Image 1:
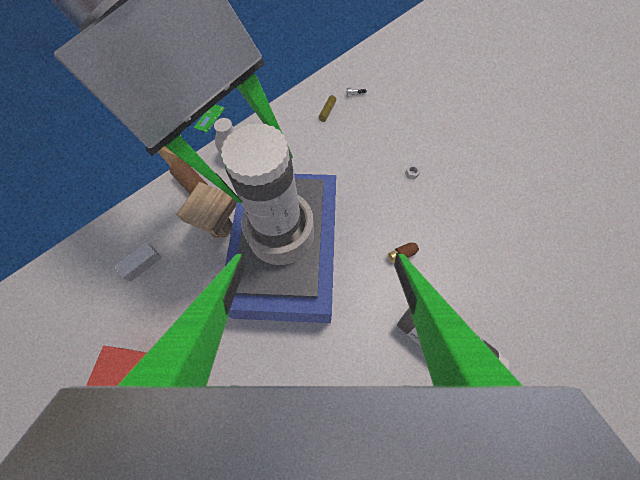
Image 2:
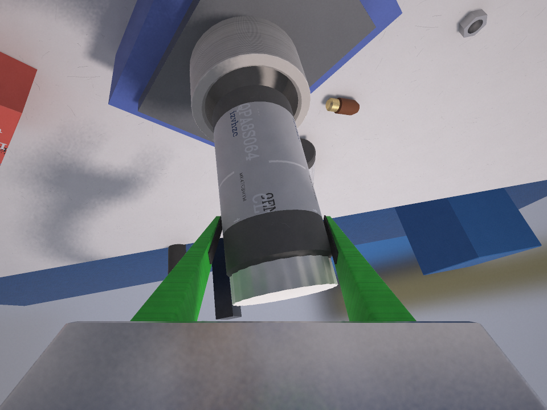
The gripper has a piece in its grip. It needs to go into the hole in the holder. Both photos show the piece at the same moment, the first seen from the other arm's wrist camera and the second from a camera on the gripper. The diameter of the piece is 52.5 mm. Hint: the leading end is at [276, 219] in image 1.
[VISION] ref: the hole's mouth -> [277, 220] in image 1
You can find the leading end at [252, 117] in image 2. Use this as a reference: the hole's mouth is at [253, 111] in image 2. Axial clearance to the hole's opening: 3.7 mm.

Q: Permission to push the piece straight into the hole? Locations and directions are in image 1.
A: Yes. It's lined up and straight, so slide it straight in.
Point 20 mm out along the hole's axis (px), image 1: [274, 211]
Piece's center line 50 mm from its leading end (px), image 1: [268, 194]
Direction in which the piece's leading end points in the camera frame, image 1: [0.02, 0.41, 0.91]
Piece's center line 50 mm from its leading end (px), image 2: [264, 180]
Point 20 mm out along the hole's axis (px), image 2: [257, 134]
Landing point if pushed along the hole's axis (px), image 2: [251, 113]
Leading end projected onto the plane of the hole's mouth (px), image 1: [277, 221]
